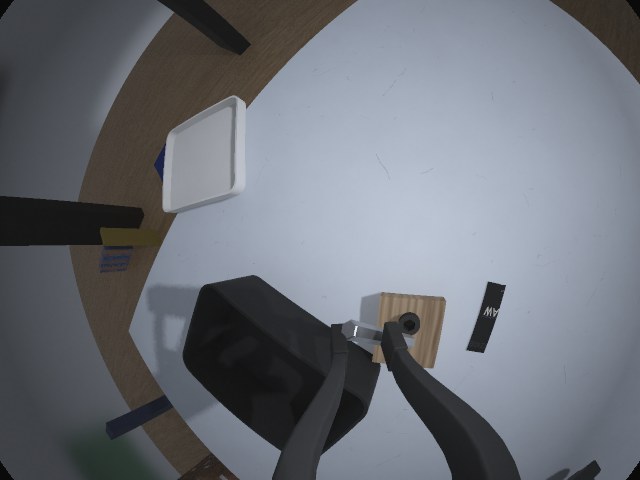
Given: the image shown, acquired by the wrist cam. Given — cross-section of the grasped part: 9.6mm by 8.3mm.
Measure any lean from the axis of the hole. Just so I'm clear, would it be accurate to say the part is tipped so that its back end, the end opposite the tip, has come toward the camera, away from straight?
Yes
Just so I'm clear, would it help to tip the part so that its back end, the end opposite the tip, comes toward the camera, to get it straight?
No
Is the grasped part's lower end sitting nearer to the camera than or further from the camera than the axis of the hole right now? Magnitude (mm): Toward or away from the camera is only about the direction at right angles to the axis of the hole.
further, 3 mm
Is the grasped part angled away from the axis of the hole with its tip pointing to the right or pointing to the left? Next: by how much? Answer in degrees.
right, 23.2 degrees
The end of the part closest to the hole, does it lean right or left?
It leans right.
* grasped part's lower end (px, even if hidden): (409, 341)
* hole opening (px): (409, 325)
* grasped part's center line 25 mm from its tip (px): (392, 338)
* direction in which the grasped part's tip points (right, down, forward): [0.68, 0.41, 0.61]
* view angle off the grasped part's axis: 23.6 degrees
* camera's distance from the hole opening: 18.8 cm
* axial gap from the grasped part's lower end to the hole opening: 23 mm
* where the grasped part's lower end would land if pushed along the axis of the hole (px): (409, 329)
